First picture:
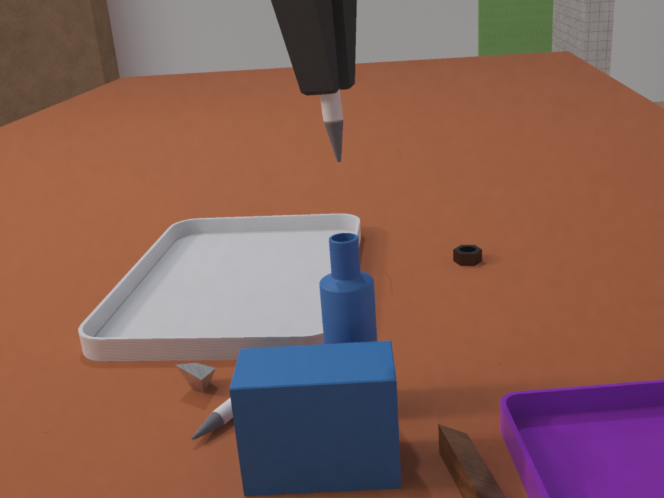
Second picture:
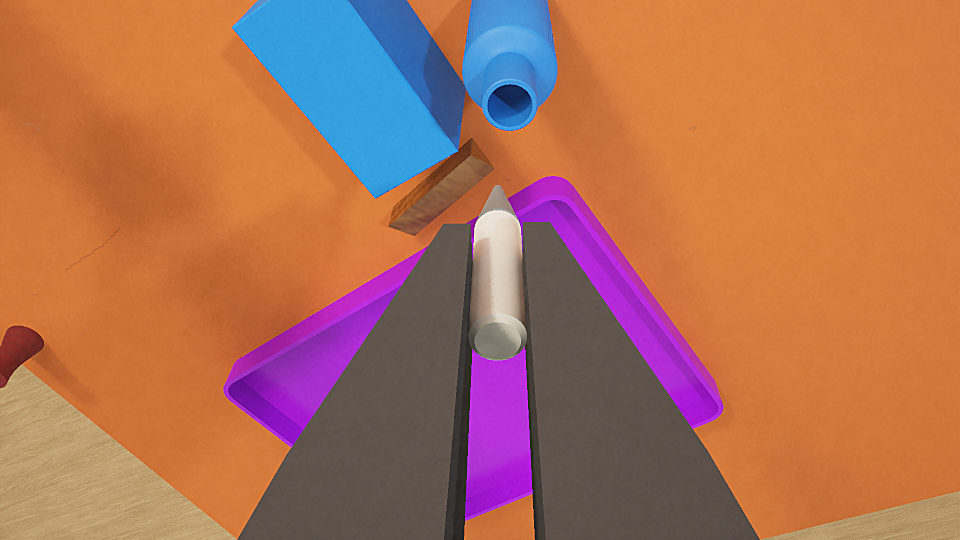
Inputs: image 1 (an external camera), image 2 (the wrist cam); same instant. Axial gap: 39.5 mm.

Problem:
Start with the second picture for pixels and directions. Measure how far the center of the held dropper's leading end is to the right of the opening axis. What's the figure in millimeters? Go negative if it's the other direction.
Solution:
-3
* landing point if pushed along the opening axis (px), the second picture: [499, 114]
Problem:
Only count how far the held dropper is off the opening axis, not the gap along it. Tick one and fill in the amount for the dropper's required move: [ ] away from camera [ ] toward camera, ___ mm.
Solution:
Toward camera, 2 mm
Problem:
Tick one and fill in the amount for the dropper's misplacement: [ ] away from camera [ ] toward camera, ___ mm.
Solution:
Away from camera, 2 mm
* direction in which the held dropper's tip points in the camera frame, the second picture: [0.02, -0.52, 0.85]
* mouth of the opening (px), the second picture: [509, 105]
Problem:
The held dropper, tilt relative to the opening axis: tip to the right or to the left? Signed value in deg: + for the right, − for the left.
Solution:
-1
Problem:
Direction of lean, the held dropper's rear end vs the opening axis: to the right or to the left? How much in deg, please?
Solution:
1° right
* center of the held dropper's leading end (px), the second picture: [497, 188]
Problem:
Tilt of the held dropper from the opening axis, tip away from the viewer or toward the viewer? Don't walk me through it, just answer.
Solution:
away
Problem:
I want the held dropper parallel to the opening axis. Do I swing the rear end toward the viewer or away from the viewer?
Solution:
away
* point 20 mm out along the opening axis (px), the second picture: [509, 139]
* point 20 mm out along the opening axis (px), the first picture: [340, 199]
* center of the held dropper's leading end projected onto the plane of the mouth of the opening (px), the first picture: [344, 239]
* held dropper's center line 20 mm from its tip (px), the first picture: [333, 119]
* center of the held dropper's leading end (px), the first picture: [339, 161]
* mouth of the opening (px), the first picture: [343, 237]
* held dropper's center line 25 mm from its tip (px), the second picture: [497, 243]
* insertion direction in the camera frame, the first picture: [0.07, 0.93, 0.36]
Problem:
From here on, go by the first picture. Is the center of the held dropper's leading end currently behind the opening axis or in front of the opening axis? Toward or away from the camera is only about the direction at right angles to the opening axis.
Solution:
in front
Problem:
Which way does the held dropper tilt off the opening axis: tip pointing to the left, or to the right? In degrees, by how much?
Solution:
4° right
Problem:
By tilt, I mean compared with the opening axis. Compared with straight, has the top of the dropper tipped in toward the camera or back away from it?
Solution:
It has tipped 3 degrees back away from the camera.
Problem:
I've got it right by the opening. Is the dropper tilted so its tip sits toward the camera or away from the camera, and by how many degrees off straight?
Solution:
Tip toward the camera, 3°
